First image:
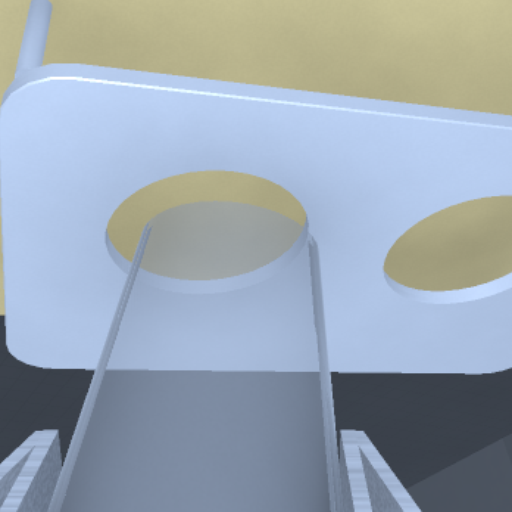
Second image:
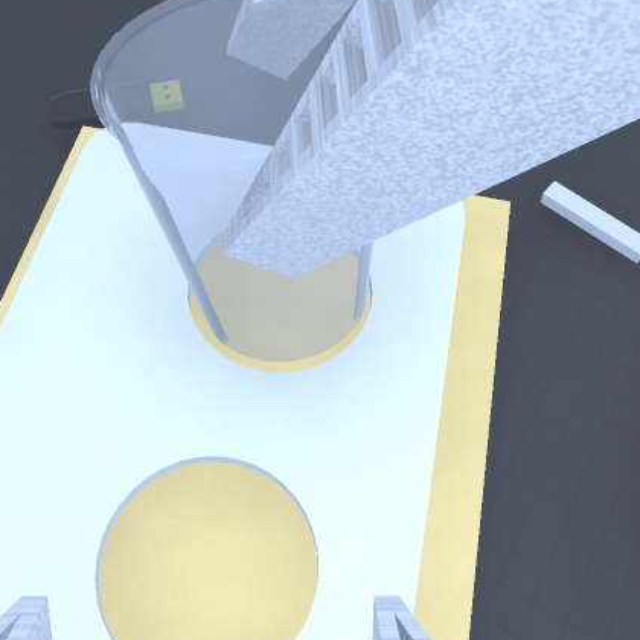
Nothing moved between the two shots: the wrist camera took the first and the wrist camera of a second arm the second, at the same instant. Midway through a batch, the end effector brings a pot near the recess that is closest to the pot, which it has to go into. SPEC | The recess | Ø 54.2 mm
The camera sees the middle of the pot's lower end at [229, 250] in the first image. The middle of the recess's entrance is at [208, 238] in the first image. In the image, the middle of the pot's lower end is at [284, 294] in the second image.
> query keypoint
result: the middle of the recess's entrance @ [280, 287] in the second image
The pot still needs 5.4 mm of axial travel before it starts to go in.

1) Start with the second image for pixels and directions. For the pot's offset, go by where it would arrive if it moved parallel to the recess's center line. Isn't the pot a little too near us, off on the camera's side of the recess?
Yes
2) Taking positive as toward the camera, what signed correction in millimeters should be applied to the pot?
-5.3 mm
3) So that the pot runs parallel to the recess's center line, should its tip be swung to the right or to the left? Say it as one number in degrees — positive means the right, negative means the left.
-6
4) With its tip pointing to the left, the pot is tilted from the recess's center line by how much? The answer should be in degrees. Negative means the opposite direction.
-6
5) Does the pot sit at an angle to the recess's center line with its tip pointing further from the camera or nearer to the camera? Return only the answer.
nearer
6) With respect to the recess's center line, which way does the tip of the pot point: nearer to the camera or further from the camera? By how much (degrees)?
nearer, 10°
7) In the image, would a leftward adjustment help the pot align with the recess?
Yes
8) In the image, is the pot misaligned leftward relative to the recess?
No
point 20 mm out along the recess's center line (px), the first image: [212, 303]
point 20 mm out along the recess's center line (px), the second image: [279, 250]
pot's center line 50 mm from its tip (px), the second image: [262, 158]
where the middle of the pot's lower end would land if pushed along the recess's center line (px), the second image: [284, 303]
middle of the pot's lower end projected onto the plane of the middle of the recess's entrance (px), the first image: [228, 234]
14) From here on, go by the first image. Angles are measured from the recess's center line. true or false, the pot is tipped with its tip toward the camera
true
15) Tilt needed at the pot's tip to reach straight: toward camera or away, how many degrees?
Away, 6°
